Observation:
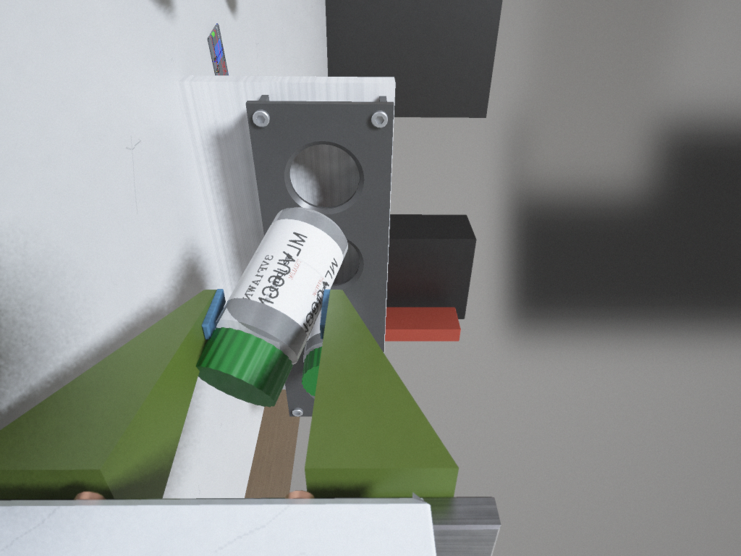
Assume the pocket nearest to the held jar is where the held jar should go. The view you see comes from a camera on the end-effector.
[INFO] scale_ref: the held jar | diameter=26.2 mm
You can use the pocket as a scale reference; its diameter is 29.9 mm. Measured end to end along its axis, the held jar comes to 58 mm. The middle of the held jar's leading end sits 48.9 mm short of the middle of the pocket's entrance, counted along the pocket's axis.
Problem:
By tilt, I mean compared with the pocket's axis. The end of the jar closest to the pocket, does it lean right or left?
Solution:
It leans right.
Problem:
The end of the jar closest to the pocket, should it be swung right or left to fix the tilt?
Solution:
It should be swung left.
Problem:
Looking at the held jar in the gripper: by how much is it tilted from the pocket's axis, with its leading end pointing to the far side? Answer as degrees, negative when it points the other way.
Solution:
-24.8
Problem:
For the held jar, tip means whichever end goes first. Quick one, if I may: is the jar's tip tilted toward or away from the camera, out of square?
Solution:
Toward
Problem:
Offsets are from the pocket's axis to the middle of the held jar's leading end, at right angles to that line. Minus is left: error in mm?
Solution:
-1.1 mm
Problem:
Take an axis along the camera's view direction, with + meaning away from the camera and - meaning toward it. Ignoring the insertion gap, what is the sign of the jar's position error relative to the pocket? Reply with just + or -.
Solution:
-
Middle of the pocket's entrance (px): [324, 179]
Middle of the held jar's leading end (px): [313, 230]
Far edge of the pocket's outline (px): [319, 209]
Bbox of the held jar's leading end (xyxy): [283, 207, 344, 250]
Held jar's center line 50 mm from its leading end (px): [246, 362]
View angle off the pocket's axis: 26.1°
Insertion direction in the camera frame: [-0.01, -0.60, 0.80]
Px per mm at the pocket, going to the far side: 2.2
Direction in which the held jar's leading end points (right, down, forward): [0.33, -0.80, 0.50]
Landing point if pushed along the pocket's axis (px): [323, 168]
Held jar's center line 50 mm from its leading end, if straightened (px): [297, 333]
